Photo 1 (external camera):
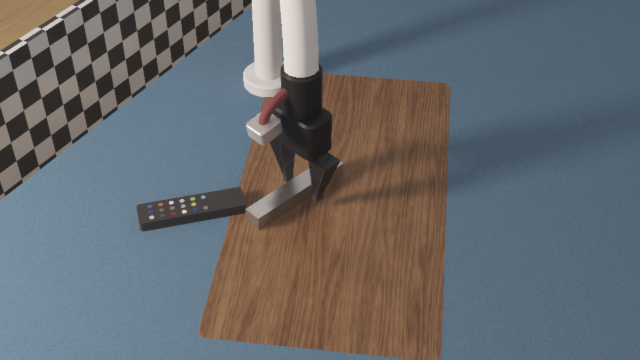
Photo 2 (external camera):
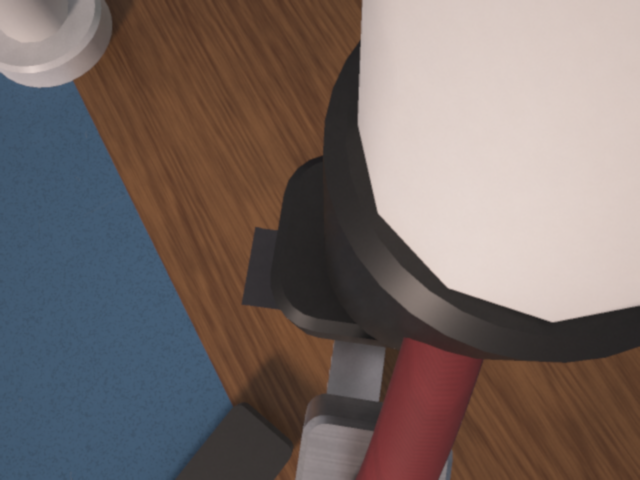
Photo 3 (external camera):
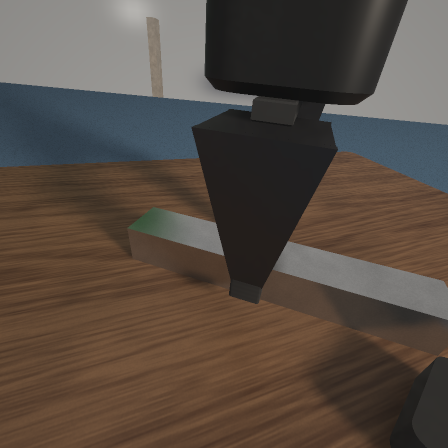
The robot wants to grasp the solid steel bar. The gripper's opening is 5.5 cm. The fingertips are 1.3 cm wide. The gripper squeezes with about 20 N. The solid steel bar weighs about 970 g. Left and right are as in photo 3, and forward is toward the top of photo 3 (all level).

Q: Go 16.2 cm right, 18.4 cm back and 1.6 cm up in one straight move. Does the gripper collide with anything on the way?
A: Yes.
